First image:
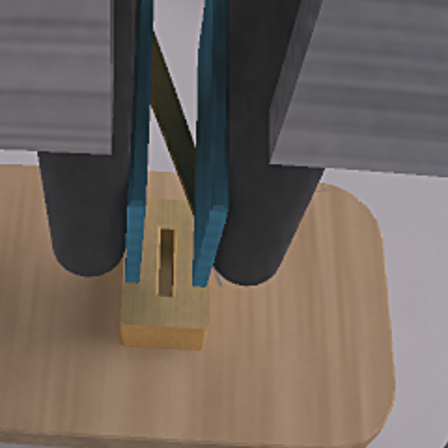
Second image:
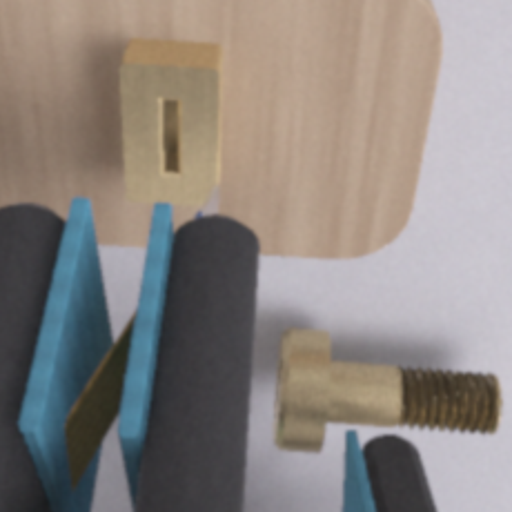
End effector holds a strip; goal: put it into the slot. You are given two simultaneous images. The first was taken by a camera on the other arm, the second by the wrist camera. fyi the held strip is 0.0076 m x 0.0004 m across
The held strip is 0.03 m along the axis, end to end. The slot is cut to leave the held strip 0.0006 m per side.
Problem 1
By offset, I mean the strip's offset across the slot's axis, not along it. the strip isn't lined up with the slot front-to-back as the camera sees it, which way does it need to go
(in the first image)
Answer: back, away from the camera

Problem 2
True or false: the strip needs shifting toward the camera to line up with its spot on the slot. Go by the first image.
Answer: False

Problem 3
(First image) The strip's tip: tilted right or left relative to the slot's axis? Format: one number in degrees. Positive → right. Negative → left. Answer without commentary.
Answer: 16.5

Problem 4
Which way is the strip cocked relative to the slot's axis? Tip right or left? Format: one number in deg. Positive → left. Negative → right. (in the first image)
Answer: -16.5

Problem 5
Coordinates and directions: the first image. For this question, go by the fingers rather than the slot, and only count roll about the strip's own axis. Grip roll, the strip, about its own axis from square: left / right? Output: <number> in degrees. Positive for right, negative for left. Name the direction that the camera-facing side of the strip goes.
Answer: 0.1

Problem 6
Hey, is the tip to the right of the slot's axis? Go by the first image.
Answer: yes
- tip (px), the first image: [220, 254]
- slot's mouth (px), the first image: [166, 260]
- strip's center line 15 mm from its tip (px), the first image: [189, 166]
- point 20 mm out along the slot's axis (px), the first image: [178, 145]
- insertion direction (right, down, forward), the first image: [0.05, 0.49, 0.87]
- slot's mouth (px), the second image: [170, 139]
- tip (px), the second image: [216, 217]
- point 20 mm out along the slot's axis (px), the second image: [141, 276]
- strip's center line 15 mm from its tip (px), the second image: [150, 324]
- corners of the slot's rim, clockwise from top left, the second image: [161, 100], [178, 101], [178, 175], [163, 174]
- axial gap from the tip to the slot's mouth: 7.4 mm
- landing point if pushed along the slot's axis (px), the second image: [221, 171]
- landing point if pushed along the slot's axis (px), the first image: [213, 291]

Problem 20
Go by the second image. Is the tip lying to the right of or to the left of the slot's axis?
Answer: right

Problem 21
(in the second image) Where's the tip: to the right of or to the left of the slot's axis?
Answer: right
